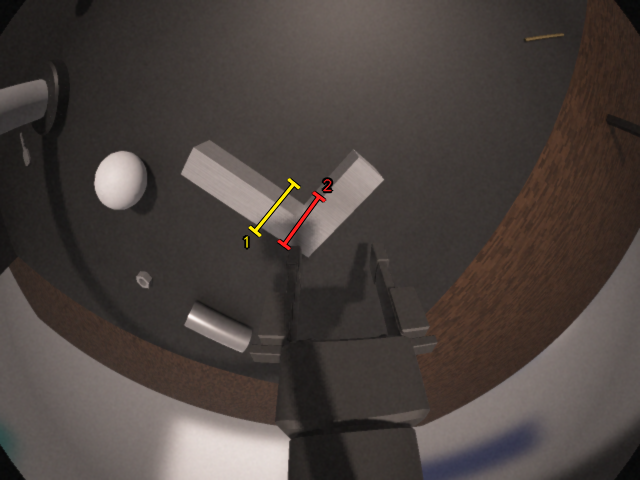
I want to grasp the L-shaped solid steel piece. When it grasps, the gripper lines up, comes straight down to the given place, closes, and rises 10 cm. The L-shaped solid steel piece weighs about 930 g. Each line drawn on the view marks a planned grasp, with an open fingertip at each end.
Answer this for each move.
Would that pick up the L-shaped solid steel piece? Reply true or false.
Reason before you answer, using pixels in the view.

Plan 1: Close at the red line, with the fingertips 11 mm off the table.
Open fingertips: (284, 244) and (318, 196)
Way in: a finger hits the L-shaped solid steel piece at (332, 212).
Answer: false
